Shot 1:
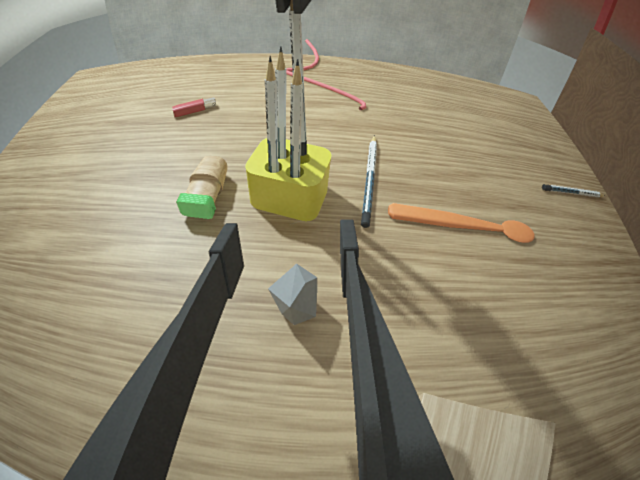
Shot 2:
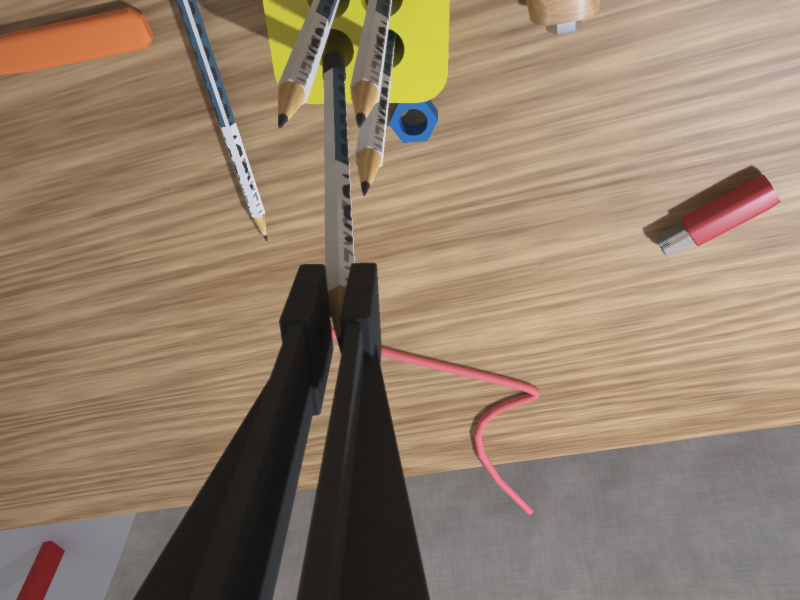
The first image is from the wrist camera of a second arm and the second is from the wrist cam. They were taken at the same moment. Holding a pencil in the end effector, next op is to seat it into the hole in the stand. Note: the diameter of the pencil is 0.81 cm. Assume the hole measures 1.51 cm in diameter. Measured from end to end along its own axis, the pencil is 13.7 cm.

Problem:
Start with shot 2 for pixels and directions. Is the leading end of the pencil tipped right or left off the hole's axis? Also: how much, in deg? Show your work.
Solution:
Leading end at (333, 60)
50 mm back along its center line: (336, 135)
If it were straight, that would be at (316, 123)
The difference has a component of 22.7 px right
At about 3.31 px/mm, that's 22.7 / 3.31 = 6.9 mm
Its back end leans asin(6.9 / 50) = 8° that way, so its leading end points left
Final answer: 8° left
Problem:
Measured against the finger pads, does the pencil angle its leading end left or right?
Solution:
left
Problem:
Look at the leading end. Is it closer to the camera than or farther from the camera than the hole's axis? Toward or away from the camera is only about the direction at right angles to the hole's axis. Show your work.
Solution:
Shot 2: leading end at (333, 60), hole at (333, 50)
Shot 1: leading end at (302, 153), hole at (301, 158)
Let g be the gap along the axis, d the offset away from shot 2's camera, and s the offset to the right in shot 2
s ≈ 1.2 mm
In shot 2 it looks 3.2 mm out along the axis: 0.37 g + 0.93 d - 0.01 s = 3.2
In shot 1 it looks 3.5 mm out along the axis: 0.77 g + 0.5 d + 0.39 s = 3.5
Solving: g = 2.3 mm, d = 2.5 mm
Final answer: farther
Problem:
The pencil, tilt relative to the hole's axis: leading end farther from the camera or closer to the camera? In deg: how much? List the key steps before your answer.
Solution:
Leading end at (333, 60)
50 mm back along its center line: (336, 135)
If it were straight, that would be at (316, 123)
The difference has a component of 5.6 px farther from the camera
At about 2.94 px/mm, that's 5.6 / 2.94 = 1.9 mm
Its back end leans asin(1.9 / 50) = 2° that way, so its leading end points closer to the camera
Final answer: 2° closer
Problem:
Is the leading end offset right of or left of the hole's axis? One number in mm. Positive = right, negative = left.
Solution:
1.2
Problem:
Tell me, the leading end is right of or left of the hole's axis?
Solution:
right
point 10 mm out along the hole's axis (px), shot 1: (302, 148)
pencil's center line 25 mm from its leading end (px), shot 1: (301, 127)
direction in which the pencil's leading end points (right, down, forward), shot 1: [0.02, 0.68, 0.74]
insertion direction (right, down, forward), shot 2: [0.03, -0.67, 0.74]
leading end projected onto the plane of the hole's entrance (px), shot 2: (334, 57)
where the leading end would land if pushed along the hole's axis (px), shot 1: (302, 156)
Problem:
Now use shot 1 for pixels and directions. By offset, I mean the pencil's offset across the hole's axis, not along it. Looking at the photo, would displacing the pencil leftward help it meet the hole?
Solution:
Yes
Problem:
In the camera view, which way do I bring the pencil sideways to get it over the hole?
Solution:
To the left
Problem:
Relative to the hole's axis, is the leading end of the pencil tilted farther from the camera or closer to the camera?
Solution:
closer
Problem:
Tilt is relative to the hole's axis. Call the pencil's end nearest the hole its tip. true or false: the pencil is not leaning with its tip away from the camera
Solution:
true
